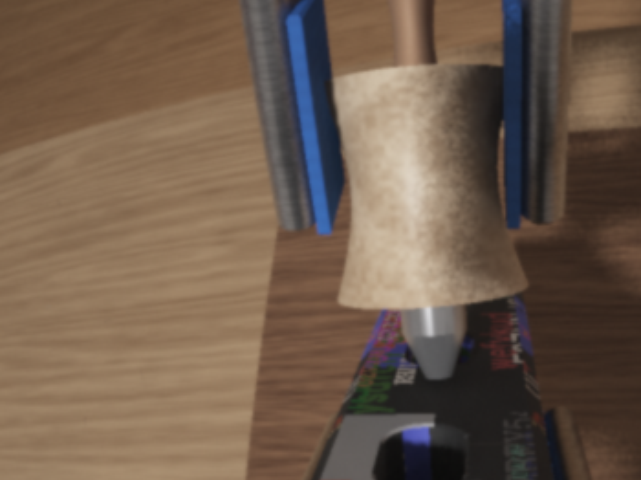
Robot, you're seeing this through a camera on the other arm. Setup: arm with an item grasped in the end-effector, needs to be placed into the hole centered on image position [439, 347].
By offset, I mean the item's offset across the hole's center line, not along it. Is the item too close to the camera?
Yes.

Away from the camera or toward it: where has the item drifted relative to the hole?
Toward it

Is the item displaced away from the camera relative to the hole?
No

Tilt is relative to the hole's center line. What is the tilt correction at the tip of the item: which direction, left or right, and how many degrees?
Left, 2°

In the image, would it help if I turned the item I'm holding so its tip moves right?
No

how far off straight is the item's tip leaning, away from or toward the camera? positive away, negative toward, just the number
-6°

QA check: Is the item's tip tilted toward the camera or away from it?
The tip is tilted 6° toward the camera.
